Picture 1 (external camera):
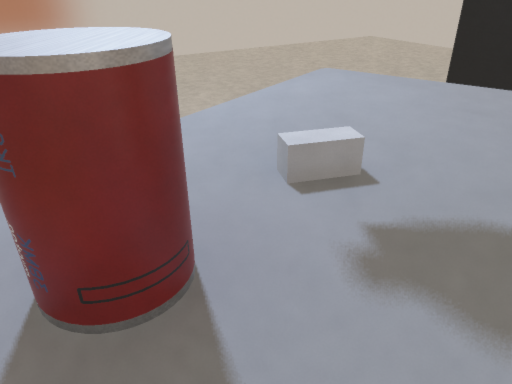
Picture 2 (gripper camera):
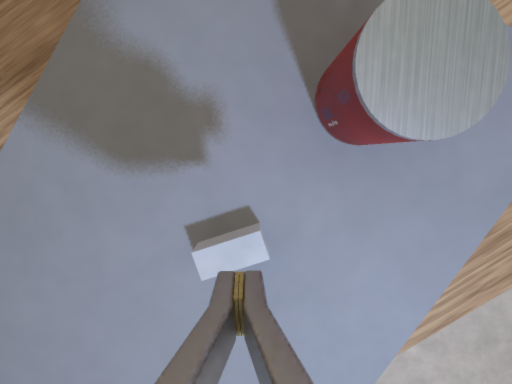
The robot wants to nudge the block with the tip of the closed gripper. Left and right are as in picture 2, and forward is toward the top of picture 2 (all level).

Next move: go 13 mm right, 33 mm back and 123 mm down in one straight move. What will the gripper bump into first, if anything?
The block
